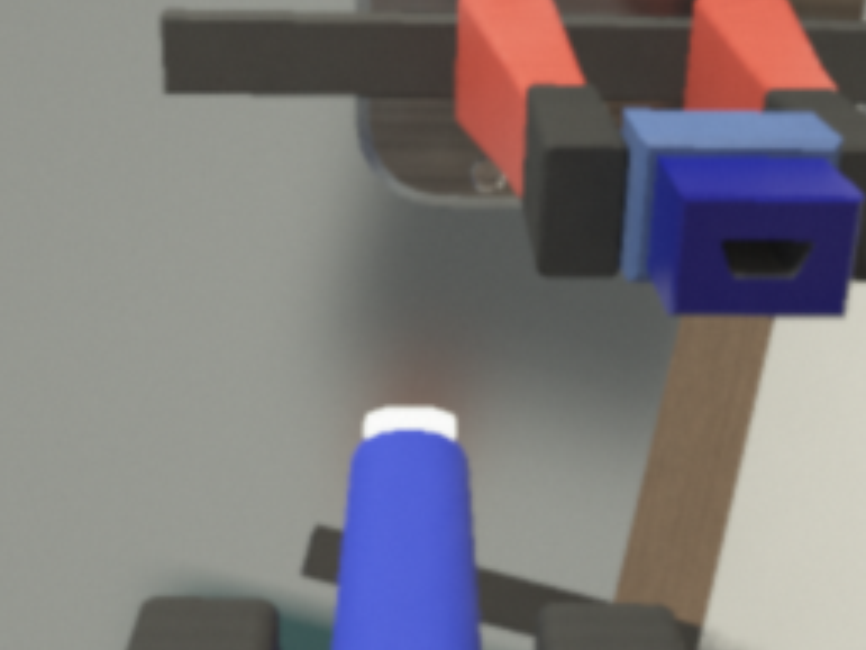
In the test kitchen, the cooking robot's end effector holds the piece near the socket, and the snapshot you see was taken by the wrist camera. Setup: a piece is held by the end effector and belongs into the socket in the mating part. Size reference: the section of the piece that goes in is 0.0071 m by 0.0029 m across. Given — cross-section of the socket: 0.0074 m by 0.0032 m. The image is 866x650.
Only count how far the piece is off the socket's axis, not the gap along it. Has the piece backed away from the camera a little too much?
Yes

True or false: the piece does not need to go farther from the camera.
True

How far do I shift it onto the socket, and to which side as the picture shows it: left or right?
31 mm to the right

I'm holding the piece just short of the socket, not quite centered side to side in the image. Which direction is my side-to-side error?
Leftward.
